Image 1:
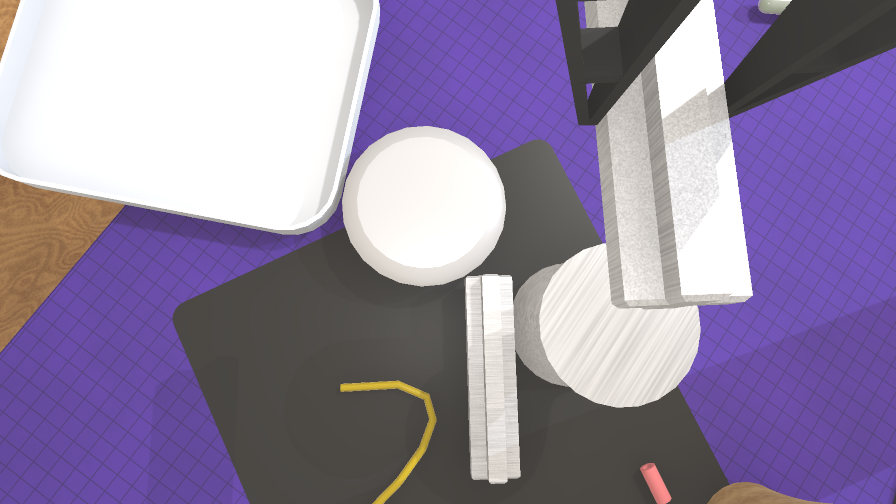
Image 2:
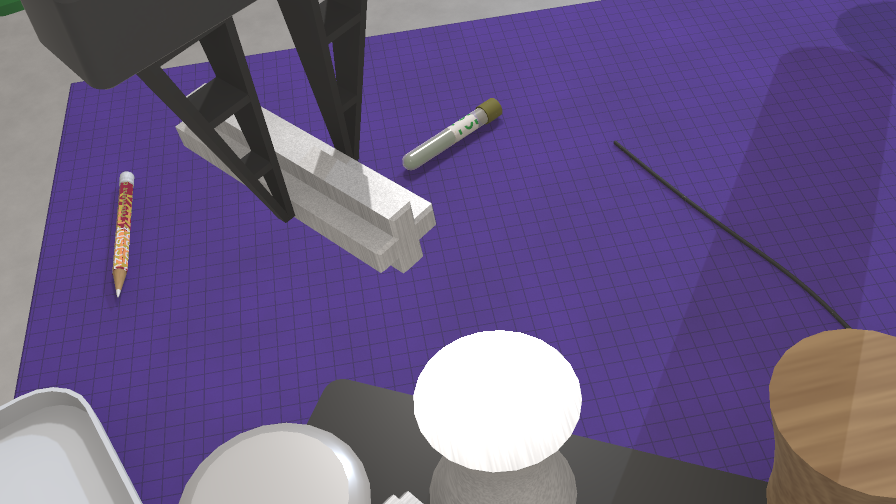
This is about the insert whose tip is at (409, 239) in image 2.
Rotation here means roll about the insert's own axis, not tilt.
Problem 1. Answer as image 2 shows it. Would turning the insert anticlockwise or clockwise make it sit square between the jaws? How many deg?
0°
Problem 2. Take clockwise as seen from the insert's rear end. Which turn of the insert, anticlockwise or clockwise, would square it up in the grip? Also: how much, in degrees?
0°
